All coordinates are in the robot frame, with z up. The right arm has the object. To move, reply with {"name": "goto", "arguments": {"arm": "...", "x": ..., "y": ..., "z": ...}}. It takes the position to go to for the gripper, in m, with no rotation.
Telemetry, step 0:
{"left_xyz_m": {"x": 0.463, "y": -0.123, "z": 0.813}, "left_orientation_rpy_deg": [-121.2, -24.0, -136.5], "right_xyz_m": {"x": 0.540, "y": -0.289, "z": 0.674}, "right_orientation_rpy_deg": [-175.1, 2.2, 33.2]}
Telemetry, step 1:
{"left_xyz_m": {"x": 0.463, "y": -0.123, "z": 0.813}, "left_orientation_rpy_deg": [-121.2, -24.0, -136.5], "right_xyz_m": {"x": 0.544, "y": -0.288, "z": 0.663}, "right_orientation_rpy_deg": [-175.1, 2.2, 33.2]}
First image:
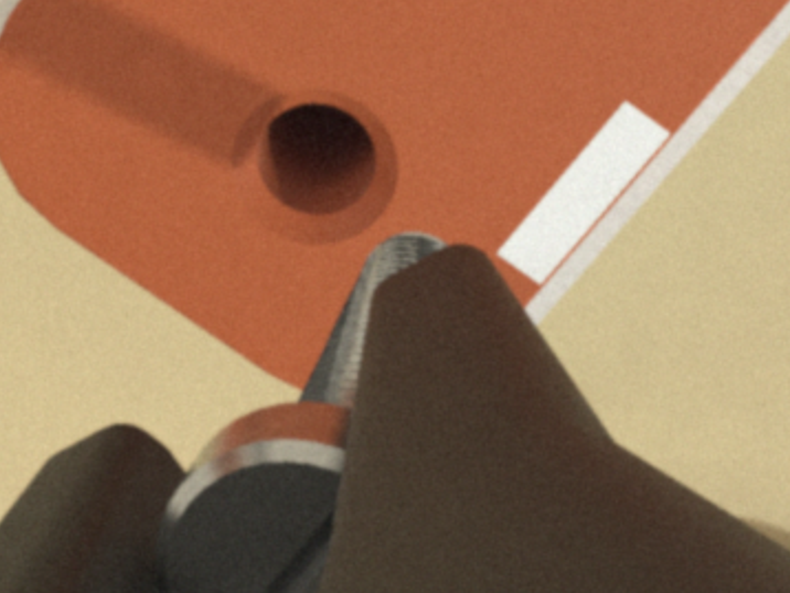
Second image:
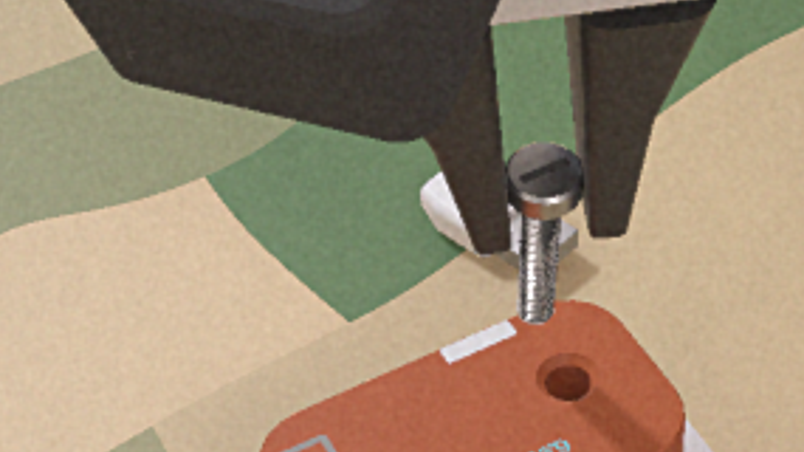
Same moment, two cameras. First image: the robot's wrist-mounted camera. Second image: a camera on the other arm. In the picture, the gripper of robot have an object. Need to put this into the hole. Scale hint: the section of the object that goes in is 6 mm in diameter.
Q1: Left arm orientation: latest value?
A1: [-121.2, -24.0, -136.5]

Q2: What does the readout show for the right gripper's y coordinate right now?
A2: -0.288 m

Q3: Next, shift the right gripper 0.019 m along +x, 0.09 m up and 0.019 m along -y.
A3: {"name": "goto", "arguments": {"arm": "right", "x": 0.563, "y": -0.307, "z": 0.753}}
